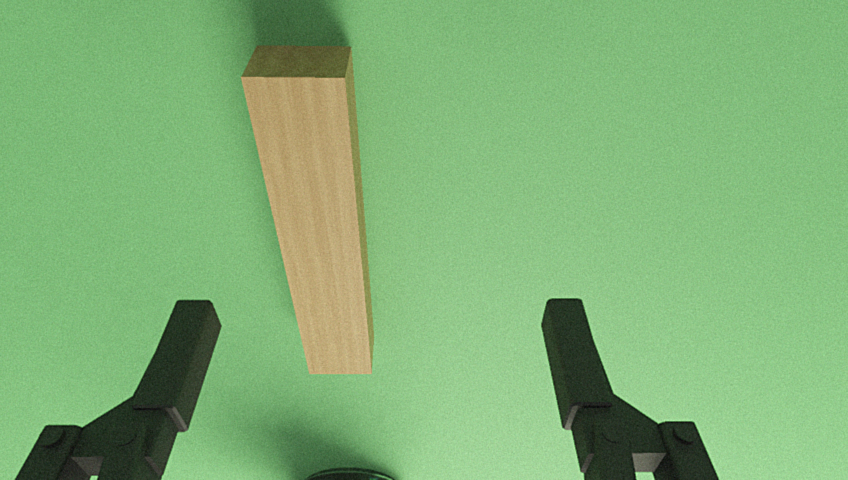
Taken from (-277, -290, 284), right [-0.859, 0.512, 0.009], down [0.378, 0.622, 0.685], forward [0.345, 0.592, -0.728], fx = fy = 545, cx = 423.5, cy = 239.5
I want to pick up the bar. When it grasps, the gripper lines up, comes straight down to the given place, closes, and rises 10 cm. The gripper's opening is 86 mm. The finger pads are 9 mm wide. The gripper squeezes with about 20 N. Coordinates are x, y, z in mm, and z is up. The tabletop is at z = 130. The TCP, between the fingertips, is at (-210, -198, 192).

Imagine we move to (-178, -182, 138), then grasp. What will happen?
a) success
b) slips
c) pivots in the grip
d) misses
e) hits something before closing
a

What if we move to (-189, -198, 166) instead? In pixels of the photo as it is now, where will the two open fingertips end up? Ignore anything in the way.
(192, 269) and (467, 268)

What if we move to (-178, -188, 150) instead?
(206, 265) and (450, 264)

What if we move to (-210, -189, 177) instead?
(255, 290) and (546, 289)

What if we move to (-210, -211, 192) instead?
(179, 284) and (523, 283)

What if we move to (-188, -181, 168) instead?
(228, 305) and (490, 304)

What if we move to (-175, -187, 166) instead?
(187, 306) and (445, 305)
